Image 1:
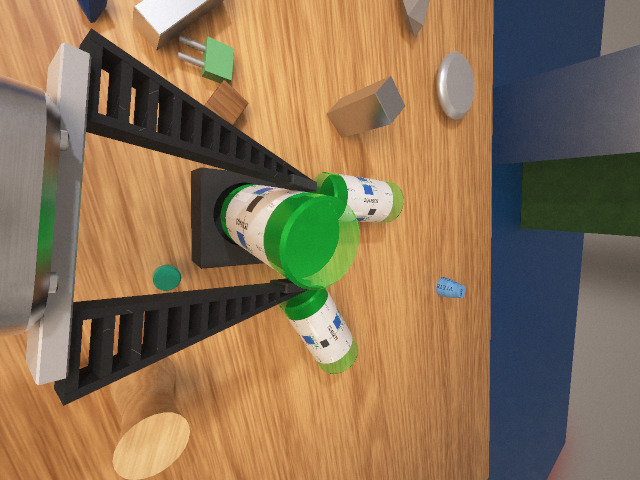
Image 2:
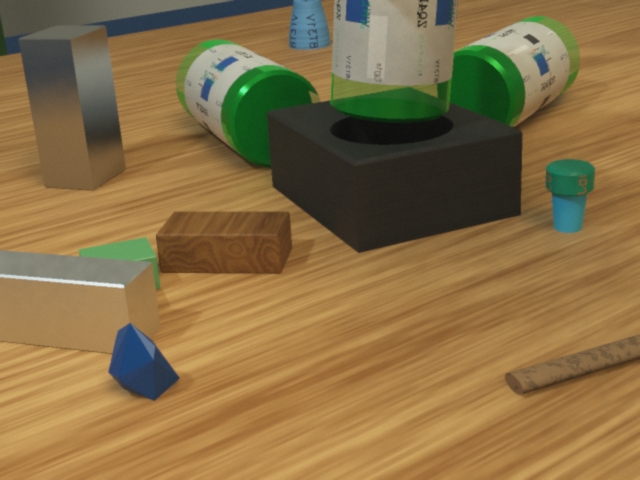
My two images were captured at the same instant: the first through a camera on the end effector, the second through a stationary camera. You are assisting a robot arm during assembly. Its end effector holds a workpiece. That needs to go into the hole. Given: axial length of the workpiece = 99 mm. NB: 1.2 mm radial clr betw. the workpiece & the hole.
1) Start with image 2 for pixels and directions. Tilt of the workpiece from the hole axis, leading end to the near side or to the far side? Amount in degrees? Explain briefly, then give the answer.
Leading end at (389, 109)
30 mm back along its center line: (393, 35)
If it were straight, that would be at (386, 35)
The difference has a component of 0.5 px to the far side
At about 0.47 px/mm, that's 0.5 / 0.47 = 1.1 mm
Its rear end leans asin(1.1 / 30) = 2° that way, so its leading end points to the near side
Answer: 2° to the near side

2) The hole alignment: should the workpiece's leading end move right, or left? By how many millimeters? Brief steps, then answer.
Leading end at (389, 109), hole at (391, 126)
Gap along the axis ≈ 6.8 mm
Pushed straight in, it lands at (389, 125)
Its miss has a component of 1.6 px left
Scale that way ≈ 2.46 px/mm
Offset = 1.6 / 2.46 = 0.7 mm
Answer: 0.7 mm right
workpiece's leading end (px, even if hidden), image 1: (251, 215)
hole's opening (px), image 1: (246, 215)
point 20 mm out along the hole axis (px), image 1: (256, 216)
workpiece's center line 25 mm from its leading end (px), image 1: (264, 220)
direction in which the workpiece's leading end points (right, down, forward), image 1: [-0.57, -0.21, 0.79]
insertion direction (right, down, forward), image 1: [-0.59, -0.11, 0.80]
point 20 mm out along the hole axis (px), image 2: (389, 78)
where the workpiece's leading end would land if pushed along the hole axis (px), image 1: (248, 215)

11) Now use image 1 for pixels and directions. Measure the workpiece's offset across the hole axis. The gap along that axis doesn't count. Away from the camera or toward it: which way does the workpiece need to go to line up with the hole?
toward

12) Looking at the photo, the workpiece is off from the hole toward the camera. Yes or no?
No
